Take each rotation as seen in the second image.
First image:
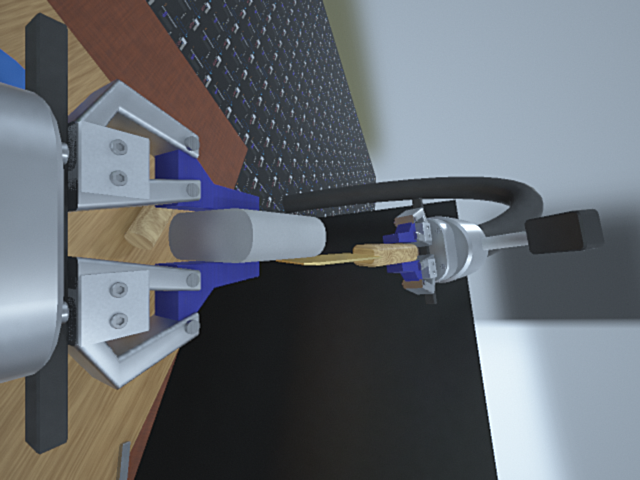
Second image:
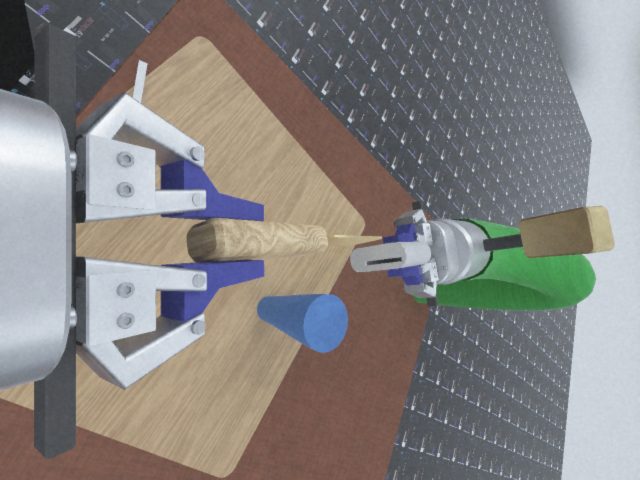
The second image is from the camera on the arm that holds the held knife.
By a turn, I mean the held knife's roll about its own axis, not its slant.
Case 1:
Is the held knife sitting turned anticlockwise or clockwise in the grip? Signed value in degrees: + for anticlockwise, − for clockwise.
+10.6

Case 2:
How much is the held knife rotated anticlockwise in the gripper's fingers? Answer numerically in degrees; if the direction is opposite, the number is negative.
+10.6
